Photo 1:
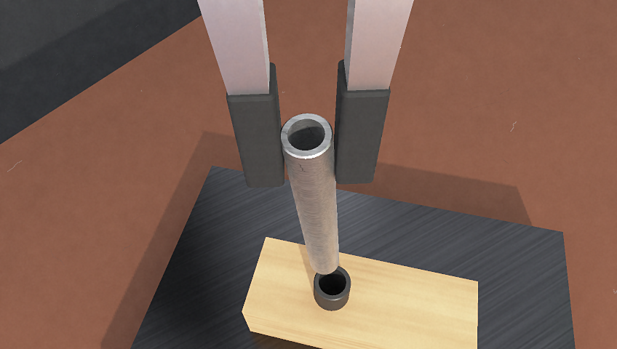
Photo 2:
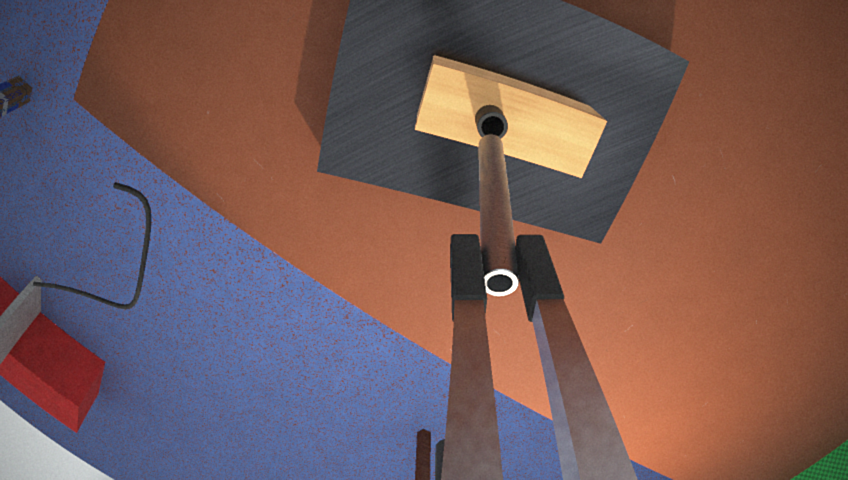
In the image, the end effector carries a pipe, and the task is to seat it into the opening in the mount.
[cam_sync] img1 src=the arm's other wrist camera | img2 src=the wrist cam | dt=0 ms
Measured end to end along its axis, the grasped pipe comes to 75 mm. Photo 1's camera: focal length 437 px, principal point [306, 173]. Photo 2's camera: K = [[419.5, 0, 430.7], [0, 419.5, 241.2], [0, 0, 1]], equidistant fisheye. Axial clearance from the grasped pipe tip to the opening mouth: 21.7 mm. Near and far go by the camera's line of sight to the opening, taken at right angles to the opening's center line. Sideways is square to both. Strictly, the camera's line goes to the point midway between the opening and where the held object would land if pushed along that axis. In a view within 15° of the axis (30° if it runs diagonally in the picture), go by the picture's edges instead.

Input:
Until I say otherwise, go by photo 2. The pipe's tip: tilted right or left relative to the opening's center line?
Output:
right

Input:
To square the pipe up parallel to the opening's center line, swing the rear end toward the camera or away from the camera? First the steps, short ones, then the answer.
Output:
If it were straight, the pipe would be seen about 22° from end-on
It's seen about 27° from end-on
Its rear end leans 27 - 22 = 5° away from the camera, so its tip points toward the camera
Answer: toward

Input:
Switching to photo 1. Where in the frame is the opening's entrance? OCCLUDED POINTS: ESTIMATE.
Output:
[332, 281]

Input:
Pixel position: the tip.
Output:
[324, 260]

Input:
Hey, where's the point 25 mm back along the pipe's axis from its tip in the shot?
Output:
[320, 233]

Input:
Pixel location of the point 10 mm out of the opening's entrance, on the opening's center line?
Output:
[333, 271]

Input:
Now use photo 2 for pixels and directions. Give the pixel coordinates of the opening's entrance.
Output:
[492, 127]

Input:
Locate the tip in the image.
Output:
[490, 145]

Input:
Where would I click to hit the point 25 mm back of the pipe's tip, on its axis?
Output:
[493, 178]

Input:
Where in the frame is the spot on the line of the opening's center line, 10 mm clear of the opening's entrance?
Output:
[495, 134]

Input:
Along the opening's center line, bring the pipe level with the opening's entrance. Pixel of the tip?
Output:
[485, 128]

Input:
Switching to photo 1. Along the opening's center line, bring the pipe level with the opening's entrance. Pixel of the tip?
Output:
[323, 283]
